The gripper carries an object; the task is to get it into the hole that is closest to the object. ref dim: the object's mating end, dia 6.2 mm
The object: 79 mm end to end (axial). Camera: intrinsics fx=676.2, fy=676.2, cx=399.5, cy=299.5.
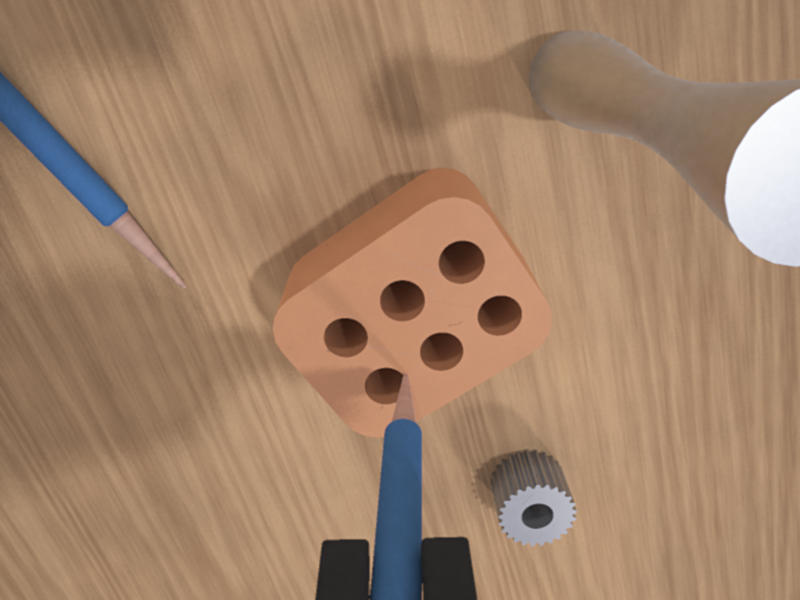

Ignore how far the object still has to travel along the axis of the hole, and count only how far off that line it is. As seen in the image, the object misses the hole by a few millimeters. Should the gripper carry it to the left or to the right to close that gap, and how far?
To the left, 5 mm
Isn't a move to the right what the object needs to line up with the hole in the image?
No
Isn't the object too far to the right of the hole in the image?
Yes
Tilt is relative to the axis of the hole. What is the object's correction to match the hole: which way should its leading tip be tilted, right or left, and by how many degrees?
Left, 3 degrees
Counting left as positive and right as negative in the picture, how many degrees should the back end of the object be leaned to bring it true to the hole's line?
-3°
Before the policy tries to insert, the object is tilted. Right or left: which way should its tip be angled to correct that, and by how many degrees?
Left, 3 degrees
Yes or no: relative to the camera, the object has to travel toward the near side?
No
